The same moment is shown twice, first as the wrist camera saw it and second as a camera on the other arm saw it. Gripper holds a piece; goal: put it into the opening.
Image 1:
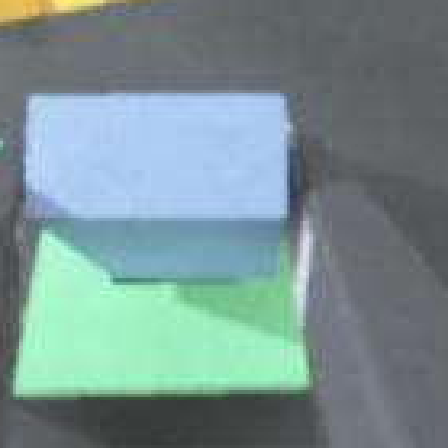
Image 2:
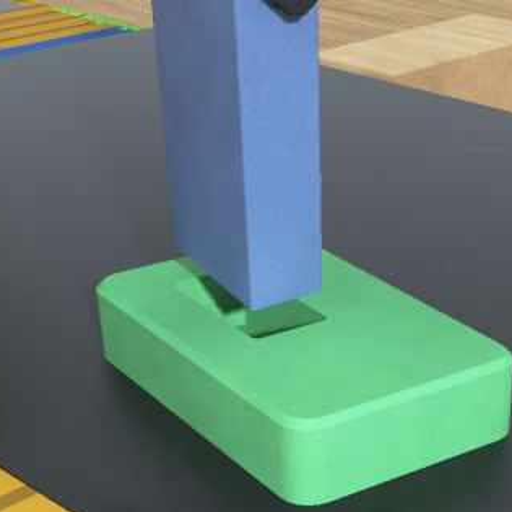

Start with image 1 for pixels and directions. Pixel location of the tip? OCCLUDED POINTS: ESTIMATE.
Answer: [193, 238]

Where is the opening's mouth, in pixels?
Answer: [192, 240]

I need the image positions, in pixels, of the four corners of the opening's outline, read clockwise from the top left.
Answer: [108, 199], [274, 196], [277, 281], [108, 284]

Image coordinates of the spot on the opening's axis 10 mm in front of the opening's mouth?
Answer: [193, 237]

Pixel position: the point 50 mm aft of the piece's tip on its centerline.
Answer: [176, 201]

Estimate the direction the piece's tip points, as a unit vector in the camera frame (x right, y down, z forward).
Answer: [0.08, 0.22, 0.97]

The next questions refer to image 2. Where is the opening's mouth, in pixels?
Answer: [247, 300]

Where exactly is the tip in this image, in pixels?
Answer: [246, 267]

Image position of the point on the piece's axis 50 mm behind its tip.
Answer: [233, 44]

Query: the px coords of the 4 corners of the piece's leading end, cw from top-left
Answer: [172, 245], [241, 226], [323, 290], [252, 312]

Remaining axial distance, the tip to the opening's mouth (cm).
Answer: 0.8 cm

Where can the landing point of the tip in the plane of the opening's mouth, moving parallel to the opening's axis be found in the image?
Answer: [248, 300]

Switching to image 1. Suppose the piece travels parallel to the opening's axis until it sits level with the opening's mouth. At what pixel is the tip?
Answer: [192, 241]

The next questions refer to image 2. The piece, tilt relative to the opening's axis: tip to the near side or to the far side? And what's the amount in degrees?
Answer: far side, 6°

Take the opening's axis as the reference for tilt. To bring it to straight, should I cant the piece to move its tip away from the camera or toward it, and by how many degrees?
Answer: Tip toward the camera, 6°

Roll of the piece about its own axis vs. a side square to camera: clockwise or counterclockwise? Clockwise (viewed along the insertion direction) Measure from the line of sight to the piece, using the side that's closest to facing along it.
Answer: counterclockwise

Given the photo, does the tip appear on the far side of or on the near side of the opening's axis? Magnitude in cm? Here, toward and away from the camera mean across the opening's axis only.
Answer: 0.0 cm

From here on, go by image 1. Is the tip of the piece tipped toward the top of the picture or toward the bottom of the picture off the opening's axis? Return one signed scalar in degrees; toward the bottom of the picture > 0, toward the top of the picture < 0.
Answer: 3

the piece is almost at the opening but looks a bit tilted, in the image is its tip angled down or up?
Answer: its tip is angled down.
